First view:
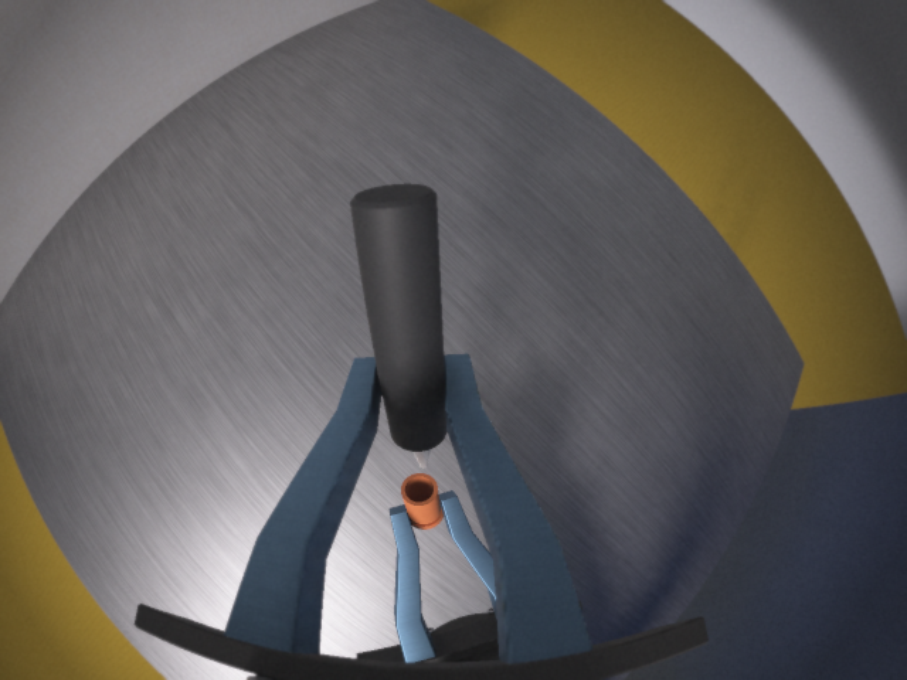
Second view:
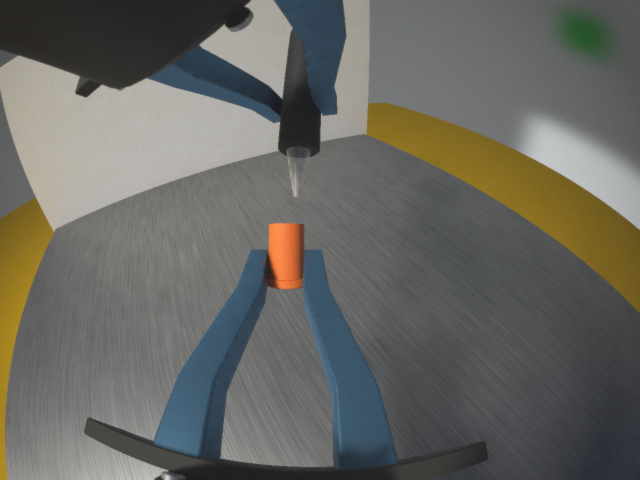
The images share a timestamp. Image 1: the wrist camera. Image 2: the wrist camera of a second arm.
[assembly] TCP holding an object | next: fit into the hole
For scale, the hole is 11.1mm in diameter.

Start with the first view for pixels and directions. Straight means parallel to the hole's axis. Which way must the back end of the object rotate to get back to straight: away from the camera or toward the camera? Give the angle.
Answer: Toward the camera, 6°

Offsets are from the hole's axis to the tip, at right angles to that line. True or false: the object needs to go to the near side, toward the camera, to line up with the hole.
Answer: True

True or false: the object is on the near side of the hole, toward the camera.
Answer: False

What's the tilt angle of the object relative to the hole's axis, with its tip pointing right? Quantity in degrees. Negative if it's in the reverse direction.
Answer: -1

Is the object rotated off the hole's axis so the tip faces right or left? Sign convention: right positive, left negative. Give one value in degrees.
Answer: -1

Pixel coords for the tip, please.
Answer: [423, 466]

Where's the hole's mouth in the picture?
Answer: [419, 489]

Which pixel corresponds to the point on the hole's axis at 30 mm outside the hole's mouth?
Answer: [410, 449]

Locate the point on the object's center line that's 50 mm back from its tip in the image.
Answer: [410, 360]

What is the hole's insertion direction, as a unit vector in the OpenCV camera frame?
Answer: [0.04, 0.76, 0.65]

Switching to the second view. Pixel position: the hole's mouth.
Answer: [286, 224]

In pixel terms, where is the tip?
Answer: [296, 196]

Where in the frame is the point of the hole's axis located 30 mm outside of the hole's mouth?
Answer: [287, 151]

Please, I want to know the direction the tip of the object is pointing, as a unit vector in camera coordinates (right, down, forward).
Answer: [-0.04, 1.00, -0.09]

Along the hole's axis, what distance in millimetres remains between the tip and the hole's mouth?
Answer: 11.3 mm

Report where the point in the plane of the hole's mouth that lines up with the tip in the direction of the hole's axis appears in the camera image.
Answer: [296, 224]

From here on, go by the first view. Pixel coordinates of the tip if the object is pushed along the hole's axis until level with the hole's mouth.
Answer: [426, 479]

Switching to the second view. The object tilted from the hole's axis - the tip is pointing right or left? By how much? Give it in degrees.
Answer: left, 3°

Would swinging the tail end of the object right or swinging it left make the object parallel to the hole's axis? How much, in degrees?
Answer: left, 3°
